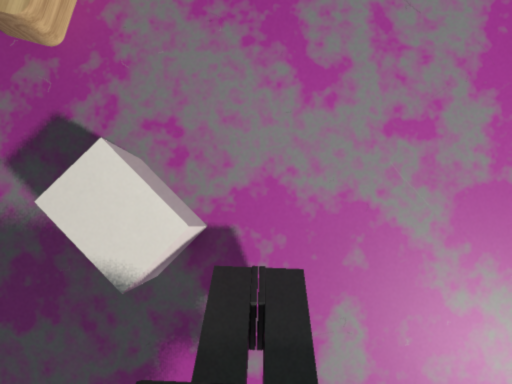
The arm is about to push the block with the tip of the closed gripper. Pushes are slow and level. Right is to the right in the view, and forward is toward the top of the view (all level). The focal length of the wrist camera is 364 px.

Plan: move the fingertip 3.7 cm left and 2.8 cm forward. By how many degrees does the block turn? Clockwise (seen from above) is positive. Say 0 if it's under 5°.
-37

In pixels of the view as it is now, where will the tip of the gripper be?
(147, 202)

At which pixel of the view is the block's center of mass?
(132, 215)

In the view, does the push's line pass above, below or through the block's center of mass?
Above it
